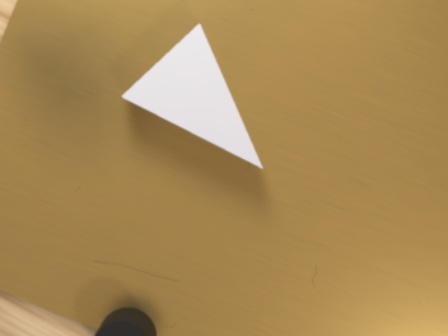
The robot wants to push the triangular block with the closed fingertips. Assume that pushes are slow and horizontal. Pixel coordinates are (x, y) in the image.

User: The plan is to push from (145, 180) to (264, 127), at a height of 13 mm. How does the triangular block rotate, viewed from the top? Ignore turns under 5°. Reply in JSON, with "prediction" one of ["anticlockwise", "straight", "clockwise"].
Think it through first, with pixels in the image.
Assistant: In the image, it goes mostly right.
The center of mass is at (195, 96).
The push's line passes below the center of mass.
Pushing right, below the center of mass, turns it counterclockwise.
Answer: {"prediction": "anticlockwise"}
